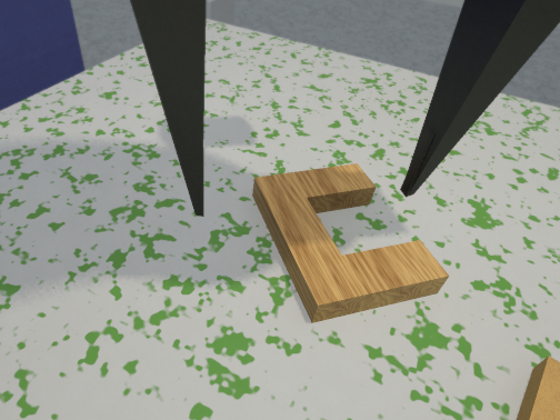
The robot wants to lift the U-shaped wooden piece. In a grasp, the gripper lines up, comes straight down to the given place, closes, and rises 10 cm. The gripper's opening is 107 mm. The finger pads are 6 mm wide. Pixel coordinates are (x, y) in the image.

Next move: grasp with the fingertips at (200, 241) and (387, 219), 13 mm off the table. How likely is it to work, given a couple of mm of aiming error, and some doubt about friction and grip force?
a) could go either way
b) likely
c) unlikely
a
